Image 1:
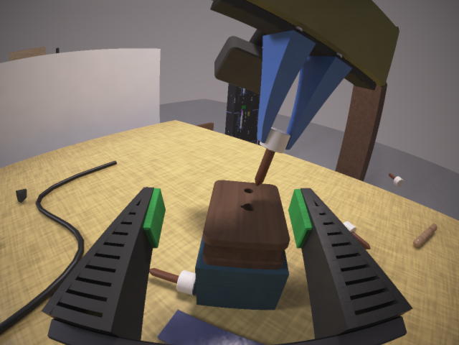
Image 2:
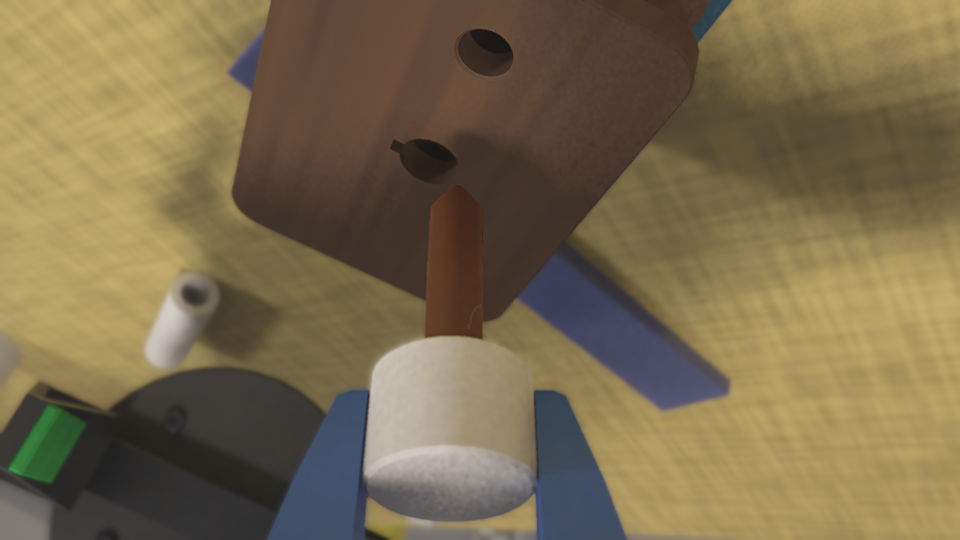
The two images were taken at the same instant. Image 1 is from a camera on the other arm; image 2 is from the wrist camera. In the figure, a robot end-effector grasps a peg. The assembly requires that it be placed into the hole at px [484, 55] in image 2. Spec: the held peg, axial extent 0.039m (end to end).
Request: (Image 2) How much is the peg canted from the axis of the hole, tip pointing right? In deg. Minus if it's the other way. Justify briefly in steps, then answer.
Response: Tip at [457, 190]
30 mm back along its center line: [452, 403]
If it were straight, that would be at [374, 396]
The difference has a component of 73.4 px right
At about 9.72 px/mm, that's 73.4 / 9.72 = 7.6 mm
Its rear end leans asin(7.6 / 30) = 15° that way, so its tip points left
So: -15
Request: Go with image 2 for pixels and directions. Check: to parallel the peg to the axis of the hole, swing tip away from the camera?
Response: no
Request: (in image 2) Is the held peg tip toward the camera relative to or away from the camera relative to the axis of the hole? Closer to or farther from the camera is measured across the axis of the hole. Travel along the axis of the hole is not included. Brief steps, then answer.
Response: Image 2: tip at [457, 190], hole at [484, 55]
Image 1: tip at [256, 185], hole at [248, 190]
Let g be the gap along the axis, d the offset away from image 2's camera, and s the offset to the right in image 2
s ≈ 3.2 mm
In image 2 it looks 16.2 mm out along the axis: 0.66 g + 0.75 d - 0.02 s = 16.2
In image 1 it looks 4.2 mm out along the axis: 0.87 g - 0.49 d + 0.08 s = 4.2
Solving: g = 11.2 mm, d = 11.8 mm
So: away
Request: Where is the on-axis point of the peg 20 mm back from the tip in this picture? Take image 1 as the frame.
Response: [267, 158]
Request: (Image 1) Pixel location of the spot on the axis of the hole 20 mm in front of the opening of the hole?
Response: [251, 165]
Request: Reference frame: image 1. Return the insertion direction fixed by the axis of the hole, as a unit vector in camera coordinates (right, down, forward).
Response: [-0.07, 0.90, 0.44]
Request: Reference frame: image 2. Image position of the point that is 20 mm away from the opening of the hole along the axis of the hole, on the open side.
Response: [434, 171]
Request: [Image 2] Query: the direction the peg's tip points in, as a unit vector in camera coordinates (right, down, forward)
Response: [0.00, -0.78, 0.62]
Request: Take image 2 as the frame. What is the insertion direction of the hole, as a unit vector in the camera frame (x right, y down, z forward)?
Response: [0.27, -0.77, 0.58]
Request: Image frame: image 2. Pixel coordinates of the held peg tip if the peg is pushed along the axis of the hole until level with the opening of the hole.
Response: [481, 129]
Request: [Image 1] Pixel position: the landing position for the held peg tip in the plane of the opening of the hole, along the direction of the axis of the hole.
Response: [254, 199]
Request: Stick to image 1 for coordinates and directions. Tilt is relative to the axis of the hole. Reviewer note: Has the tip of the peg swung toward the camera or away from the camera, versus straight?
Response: The tip has swung 8° toward the camera.
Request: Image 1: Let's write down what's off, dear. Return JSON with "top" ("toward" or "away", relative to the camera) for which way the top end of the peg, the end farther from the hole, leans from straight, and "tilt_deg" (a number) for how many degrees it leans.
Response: {"top": "away", "tilt_deg": 8}
